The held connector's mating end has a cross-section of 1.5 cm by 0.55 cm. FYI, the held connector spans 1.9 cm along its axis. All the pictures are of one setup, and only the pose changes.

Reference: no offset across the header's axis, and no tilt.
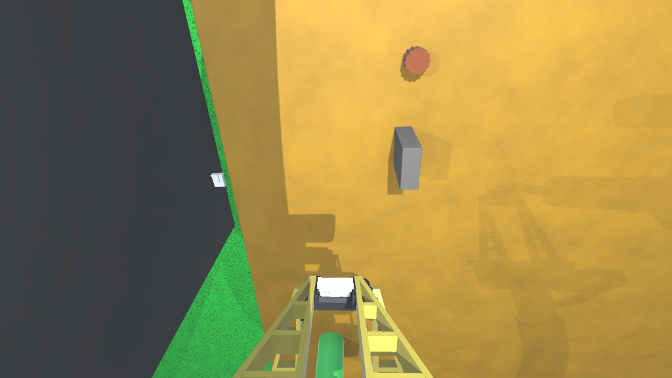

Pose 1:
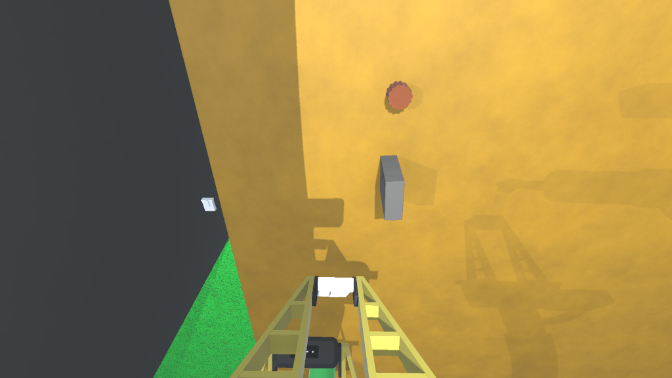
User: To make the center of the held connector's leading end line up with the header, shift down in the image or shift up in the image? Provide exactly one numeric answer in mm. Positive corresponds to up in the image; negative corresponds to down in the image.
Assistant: -27.9

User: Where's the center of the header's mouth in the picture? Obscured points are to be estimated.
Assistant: (304, 351)

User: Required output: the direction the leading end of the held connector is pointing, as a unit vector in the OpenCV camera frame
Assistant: [-0.11, 0.47, 0.87]

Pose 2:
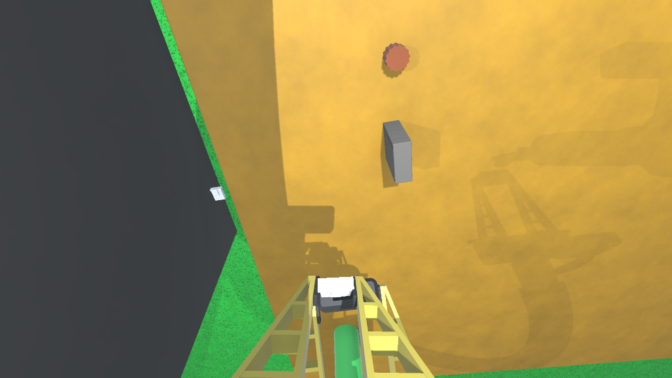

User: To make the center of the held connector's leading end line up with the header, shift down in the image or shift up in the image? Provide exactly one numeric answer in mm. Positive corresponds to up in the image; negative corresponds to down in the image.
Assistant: 0.4

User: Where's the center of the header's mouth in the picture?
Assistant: (346, 293)

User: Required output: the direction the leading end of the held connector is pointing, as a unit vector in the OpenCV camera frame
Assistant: [0.00, 0.47, 0.88]

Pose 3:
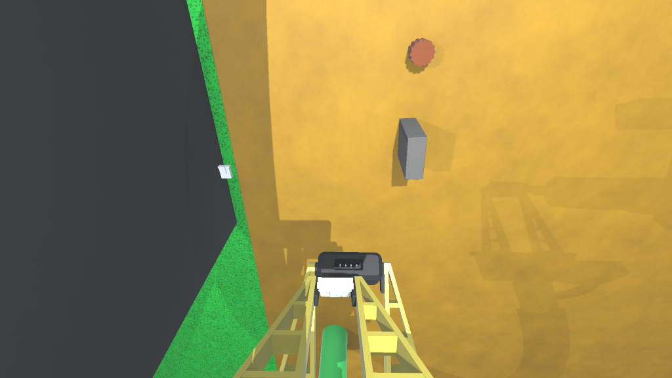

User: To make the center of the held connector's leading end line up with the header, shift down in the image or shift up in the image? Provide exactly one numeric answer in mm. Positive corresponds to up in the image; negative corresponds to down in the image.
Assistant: 13.9

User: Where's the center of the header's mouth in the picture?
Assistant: (348, 264)

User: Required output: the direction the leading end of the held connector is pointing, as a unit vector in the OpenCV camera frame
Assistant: [0.00, 0.47, 0.88]

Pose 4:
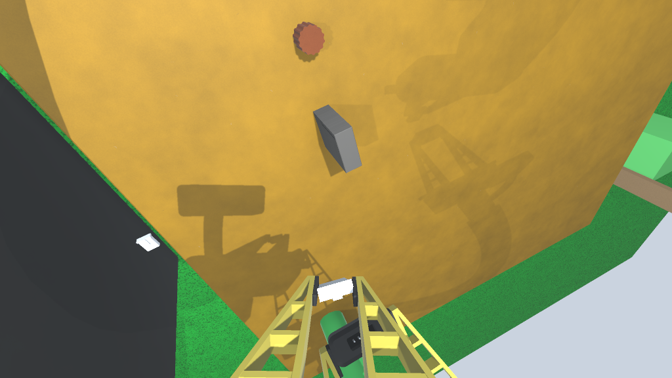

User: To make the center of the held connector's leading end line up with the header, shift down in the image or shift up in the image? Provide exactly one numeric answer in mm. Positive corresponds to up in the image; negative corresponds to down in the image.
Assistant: -24.0

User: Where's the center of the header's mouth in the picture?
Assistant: (362, 337)

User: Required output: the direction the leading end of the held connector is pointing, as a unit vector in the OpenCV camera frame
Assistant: [-0.09, 0.23, 0.97]

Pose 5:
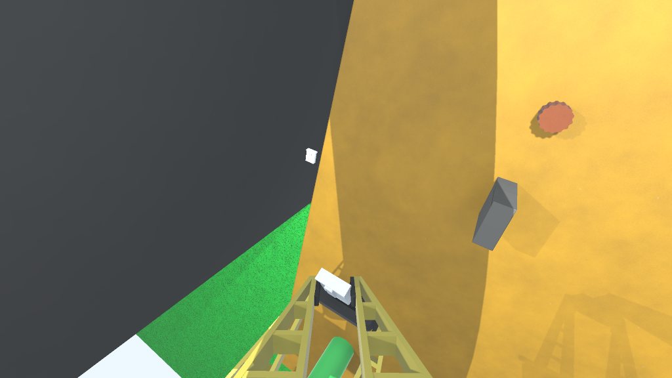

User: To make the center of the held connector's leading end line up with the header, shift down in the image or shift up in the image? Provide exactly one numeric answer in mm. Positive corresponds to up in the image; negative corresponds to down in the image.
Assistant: -2.3

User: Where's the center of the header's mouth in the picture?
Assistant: (346, 298)

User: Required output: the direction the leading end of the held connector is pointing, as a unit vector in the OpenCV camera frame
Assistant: [0.17, 0.56, 0.81]

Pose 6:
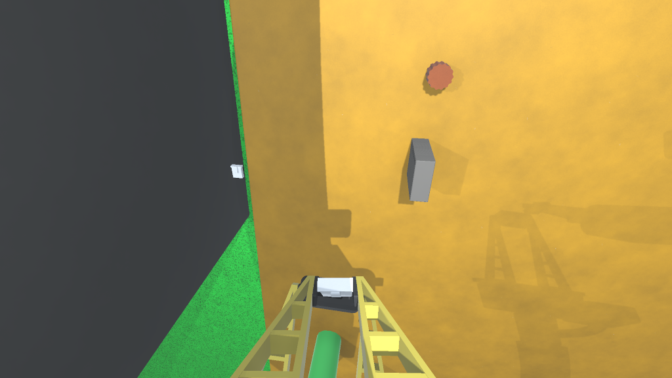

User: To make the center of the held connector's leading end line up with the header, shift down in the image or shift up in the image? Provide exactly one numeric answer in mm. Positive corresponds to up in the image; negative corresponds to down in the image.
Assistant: 1.4

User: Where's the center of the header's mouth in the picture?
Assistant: (329, 291)

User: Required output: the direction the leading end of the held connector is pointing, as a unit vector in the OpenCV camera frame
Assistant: [0.06, 0.46, 0.88]

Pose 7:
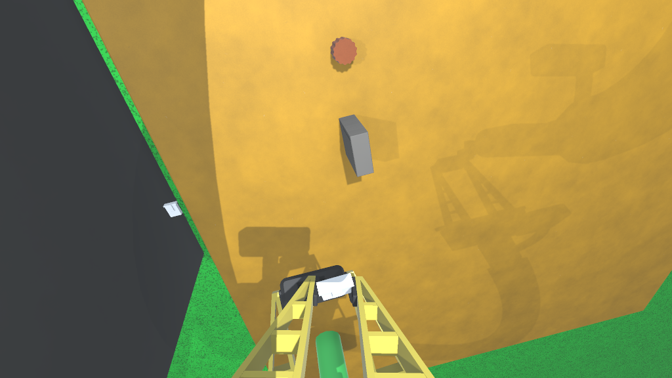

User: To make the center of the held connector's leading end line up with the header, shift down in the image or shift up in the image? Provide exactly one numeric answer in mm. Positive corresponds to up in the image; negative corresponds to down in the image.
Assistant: 3.6

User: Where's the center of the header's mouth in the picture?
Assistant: (311, 284)

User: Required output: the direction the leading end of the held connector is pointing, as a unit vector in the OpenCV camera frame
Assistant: [0.03, 0.48, 0.87]
